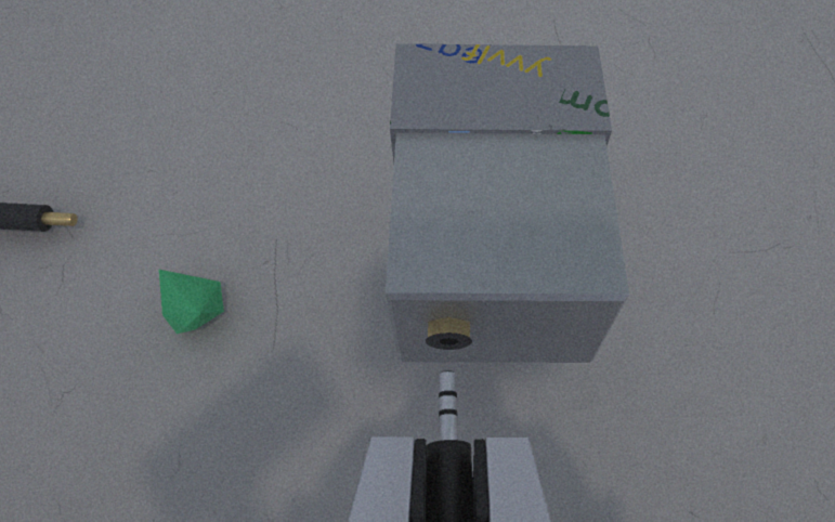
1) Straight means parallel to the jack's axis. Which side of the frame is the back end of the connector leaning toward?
Right
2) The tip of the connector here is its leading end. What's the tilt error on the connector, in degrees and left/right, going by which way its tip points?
1.5° left
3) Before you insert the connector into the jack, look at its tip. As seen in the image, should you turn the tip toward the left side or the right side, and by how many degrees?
The right side, 1.5 degrees
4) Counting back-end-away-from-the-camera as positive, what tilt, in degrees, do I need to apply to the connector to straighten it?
2.7 degrees
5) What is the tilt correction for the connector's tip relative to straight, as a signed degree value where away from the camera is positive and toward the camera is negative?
-2.7°
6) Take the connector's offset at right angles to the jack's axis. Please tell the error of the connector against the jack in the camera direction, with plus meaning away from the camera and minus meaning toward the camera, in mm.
-2.9 mm
